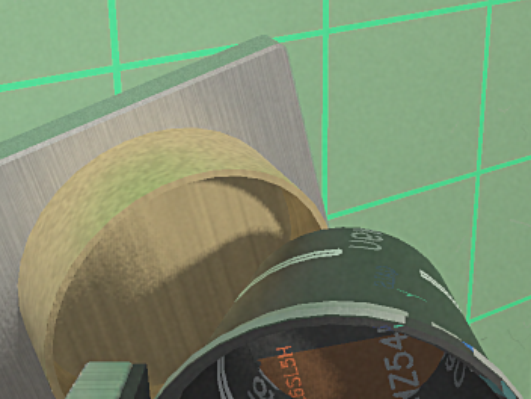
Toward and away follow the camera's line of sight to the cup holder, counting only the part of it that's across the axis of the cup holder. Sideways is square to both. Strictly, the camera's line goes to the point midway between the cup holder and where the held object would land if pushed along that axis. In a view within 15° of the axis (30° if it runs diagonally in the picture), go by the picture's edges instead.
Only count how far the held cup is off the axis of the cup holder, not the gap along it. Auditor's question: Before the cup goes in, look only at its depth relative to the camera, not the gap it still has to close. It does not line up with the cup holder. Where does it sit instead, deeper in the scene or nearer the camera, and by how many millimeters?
Deeper in the scene, 10.5 mm
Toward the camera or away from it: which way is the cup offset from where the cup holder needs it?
Away
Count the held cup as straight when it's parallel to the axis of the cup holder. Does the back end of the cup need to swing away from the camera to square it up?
Yes
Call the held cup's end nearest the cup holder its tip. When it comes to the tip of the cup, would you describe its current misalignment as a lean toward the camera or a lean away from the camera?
Away
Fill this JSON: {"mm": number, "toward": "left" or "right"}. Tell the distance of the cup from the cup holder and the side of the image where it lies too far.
{"mm": 17.0, "toward": "right"}
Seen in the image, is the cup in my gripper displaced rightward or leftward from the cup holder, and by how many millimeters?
Rightward, 17.0 mm
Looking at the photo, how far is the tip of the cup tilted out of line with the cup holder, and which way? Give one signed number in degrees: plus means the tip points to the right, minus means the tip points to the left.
26°
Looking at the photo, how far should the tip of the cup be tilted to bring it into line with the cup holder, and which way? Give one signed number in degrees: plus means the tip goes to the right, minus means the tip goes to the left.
-26°
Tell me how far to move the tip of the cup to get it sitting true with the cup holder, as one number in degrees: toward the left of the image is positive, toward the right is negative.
26°
